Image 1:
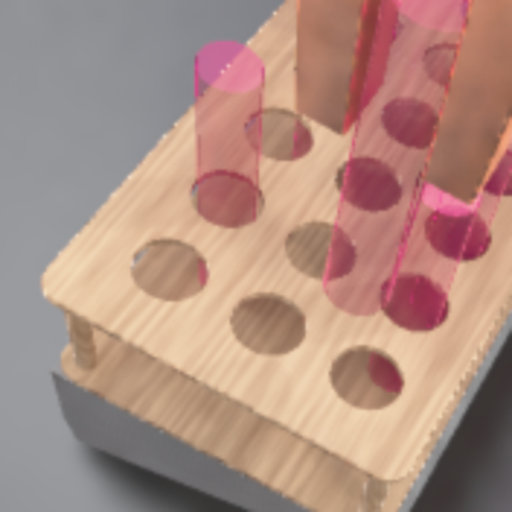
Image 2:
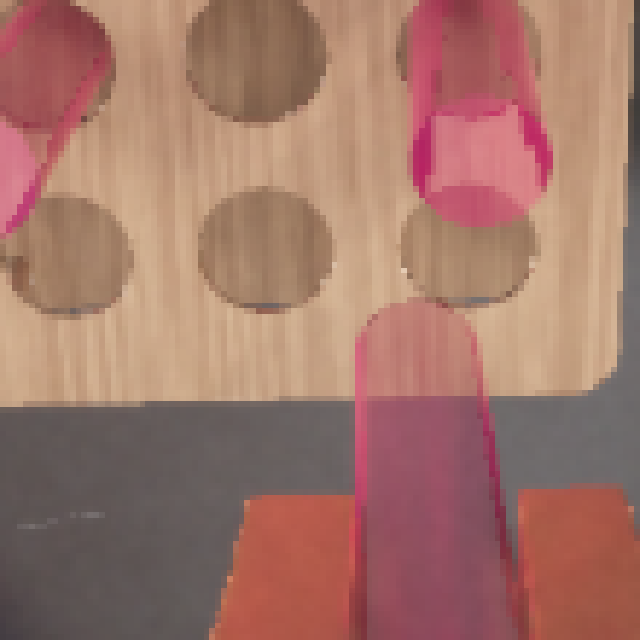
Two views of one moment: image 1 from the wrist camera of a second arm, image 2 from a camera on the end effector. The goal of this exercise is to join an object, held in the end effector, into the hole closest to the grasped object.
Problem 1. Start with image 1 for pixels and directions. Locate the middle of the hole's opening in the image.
(366, 377)
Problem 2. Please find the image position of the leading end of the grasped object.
(356, 289)
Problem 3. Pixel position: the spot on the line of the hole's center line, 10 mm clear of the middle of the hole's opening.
(374, 349)
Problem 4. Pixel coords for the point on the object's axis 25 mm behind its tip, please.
(381, 195)
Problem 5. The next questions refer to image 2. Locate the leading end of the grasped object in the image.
(416, 352)
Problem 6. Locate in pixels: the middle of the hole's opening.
(469, 247)
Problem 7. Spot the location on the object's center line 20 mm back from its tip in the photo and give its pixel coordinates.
(425, 456)
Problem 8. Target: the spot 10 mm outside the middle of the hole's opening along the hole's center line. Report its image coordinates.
(472, 284)
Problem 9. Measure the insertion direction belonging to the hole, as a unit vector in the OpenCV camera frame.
[-0.05, -0.53, 0.85]
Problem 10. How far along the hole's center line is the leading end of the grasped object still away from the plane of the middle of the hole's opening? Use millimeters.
25 mm
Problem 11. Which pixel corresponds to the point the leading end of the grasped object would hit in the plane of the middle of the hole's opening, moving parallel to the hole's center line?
(416, 252)
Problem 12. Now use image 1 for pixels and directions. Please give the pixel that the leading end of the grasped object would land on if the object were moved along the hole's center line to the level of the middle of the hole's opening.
(340, 365)
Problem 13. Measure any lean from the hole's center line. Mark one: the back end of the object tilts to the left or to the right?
right
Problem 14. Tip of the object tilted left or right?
Left
